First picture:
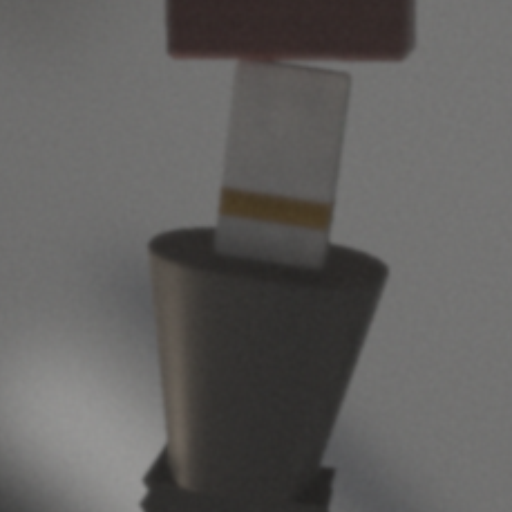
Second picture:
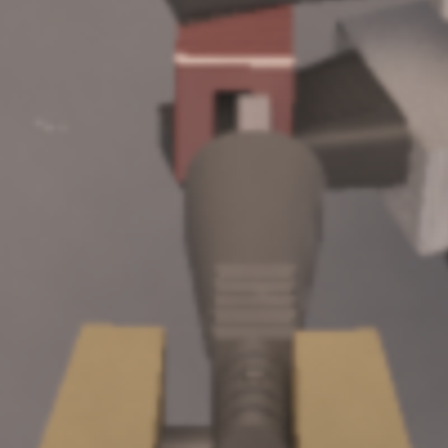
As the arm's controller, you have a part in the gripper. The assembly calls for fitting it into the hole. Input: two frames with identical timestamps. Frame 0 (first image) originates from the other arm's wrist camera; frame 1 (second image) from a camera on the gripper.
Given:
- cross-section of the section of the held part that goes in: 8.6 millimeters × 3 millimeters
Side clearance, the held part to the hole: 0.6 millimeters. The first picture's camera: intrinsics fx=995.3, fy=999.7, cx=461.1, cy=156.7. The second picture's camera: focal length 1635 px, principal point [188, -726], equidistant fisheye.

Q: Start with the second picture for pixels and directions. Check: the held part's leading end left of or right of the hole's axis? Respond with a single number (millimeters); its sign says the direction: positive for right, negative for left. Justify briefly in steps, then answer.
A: Tip at [253, 128], hole at [232, 124]
Gap along the axis ≈ 0.7 mm
Pushed straight in, it lands at [253, 124]
Its miss has a component of 21.0 px right
Scale that way ≈ 9.64 px/mm
Offset = 21.0 / 9.64 = 2.2 mm
=> 2.2

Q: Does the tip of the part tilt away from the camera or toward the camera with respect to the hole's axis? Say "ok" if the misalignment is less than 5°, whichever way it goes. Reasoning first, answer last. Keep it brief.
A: If it were straight, the part would be seen about 41° from end-on
It's seen about 32° from end-on
Its back end leans 41 - 32 = 9° toward the camera, so its tip points away from the camera
=> away

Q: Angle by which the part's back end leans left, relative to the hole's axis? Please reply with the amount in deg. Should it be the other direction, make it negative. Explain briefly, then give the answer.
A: Tip at [253, 128]
30 mm back along its center line: [252, 301]
If it were straight, that would be at [251, 334]
The difference has a component of 0.5 px right
At about 11.38 px/mm, that's 0.5 / 11.38 = 0.0 mm
Its back end leans asin(0.0 / 30) = 0° that way
=> 0
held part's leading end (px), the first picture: [295, 66]
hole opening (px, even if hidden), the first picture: [300, 55]
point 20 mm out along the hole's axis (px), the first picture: [304, 298]
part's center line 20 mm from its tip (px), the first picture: [264, 311]
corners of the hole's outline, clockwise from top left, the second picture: [213, 89], [254, 89], [252, 158], [211, 157]
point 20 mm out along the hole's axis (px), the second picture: [229, 255]
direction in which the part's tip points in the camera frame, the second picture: [0.04, -0.04, 1.00]
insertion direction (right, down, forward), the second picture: [0.04, -0.19, 0.98]
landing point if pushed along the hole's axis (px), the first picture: [295, 57]

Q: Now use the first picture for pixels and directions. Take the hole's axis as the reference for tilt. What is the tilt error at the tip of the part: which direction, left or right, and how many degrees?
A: Right, 8°
